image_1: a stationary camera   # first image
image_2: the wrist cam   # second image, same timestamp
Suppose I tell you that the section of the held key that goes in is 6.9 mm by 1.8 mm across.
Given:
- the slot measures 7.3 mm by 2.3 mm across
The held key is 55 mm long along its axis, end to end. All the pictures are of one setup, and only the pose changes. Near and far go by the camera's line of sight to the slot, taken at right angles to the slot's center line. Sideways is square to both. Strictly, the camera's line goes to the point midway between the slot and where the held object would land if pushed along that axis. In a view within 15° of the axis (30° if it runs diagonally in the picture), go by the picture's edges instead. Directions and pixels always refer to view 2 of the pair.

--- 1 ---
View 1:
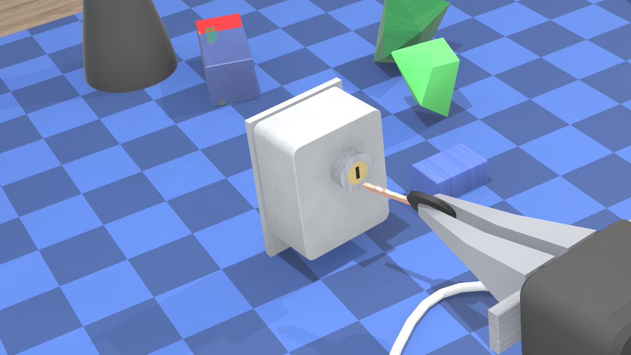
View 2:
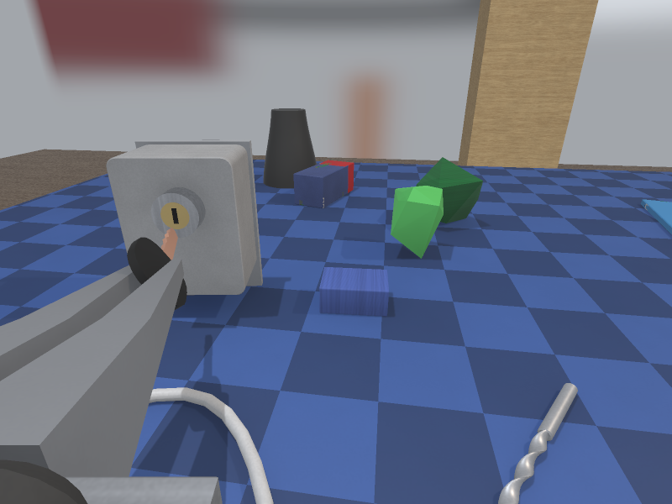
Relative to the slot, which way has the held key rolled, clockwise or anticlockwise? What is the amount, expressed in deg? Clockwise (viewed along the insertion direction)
28° anticlockwise

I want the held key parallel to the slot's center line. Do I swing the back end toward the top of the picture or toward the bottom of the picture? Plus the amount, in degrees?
0°

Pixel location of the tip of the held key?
(171, 230)

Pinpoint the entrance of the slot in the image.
(175, 216)

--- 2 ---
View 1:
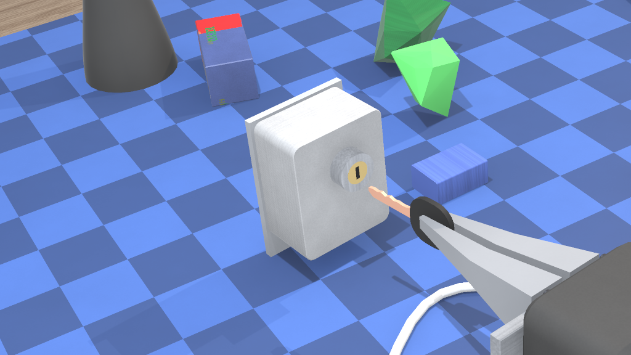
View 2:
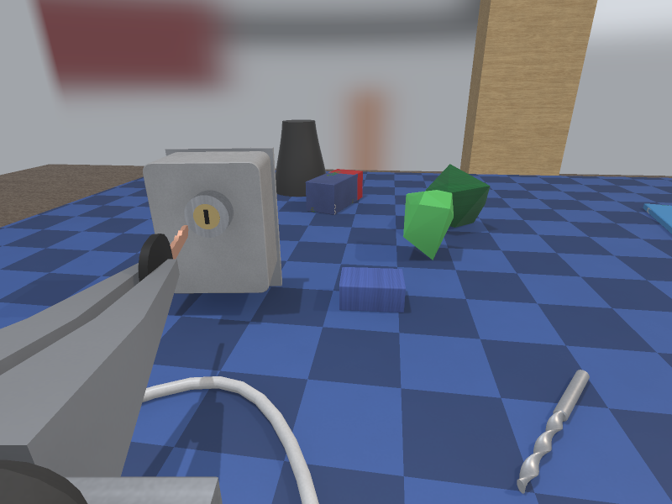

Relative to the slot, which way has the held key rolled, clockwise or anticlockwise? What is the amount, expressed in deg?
1° clockwise

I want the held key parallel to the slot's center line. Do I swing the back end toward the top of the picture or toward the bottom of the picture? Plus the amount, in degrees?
3° up

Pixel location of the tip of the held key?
(186, 227)

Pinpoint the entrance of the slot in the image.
(206, 216)

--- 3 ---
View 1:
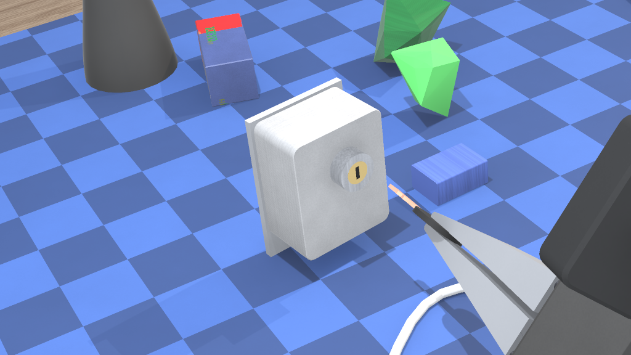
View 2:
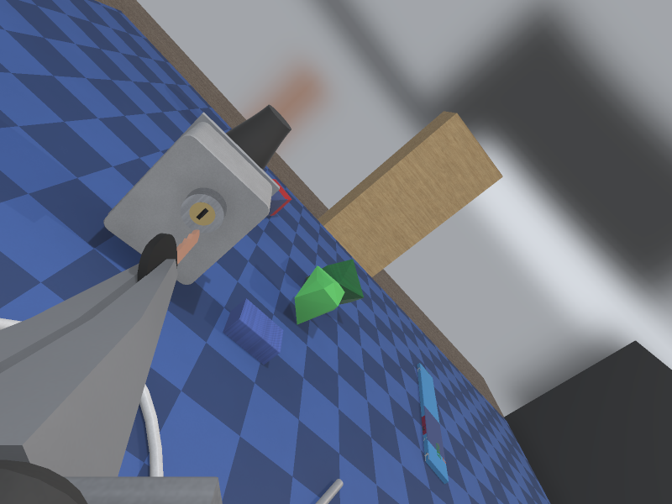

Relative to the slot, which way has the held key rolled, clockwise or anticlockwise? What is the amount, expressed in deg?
41° anticlockwise

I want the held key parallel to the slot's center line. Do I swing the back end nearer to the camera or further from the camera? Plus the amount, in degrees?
2° further

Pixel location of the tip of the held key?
(197, 231)

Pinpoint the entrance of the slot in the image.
(202, 214)

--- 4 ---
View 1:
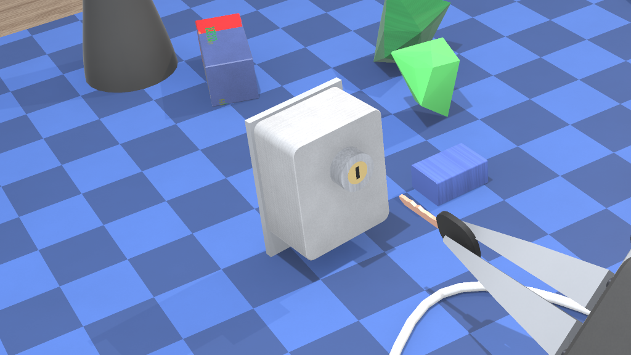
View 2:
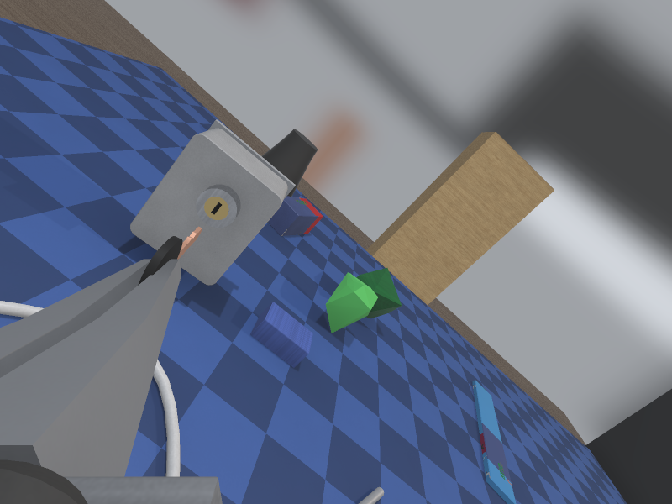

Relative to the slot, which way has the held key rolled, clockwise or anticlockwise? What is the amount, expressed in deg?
13° anticlockwise

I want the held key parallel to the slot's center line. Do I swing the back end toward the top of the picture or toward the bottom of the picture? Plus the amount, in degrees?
2° up

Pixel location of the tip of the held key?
(199, 229)

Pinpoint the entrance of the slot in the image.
(216, 208)

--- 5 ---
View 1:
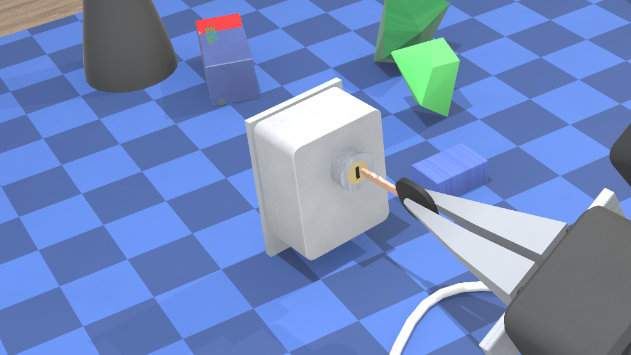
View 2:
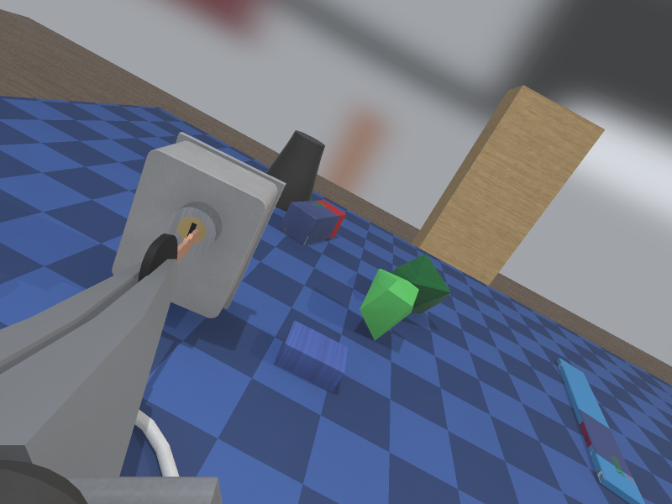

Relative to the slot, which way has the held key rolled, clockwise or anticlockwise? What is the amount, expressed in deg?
13° anticlockwise

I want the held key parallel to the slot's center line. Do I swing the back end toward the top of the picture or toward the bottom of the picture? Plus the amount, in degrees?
1° up

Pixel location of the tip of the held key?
(197, 231)

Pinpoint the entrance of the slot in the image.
(192, 230)

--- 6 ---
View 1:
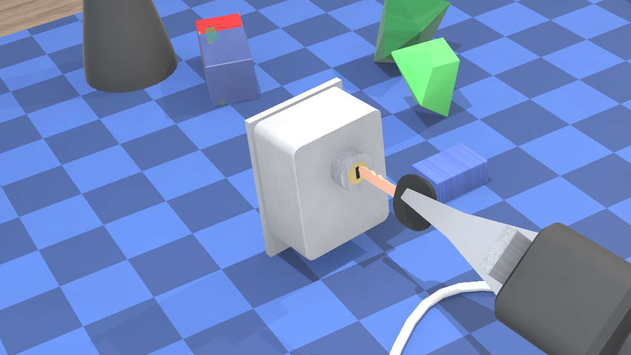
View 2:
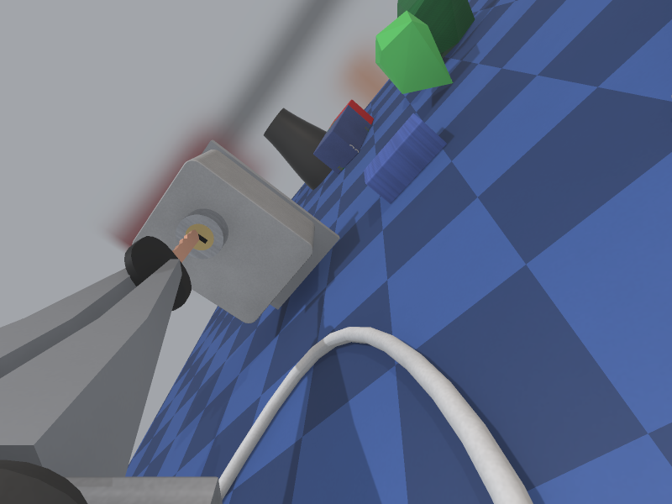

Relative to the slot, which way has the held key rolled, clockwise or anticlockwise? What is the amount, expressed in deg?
21° clockwise

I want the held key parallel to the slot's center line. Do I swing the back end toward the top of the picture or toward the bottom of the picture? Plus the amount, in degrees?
0°

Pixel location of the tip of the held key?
(194, 232)

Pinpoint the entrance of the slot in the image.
(199, 237)
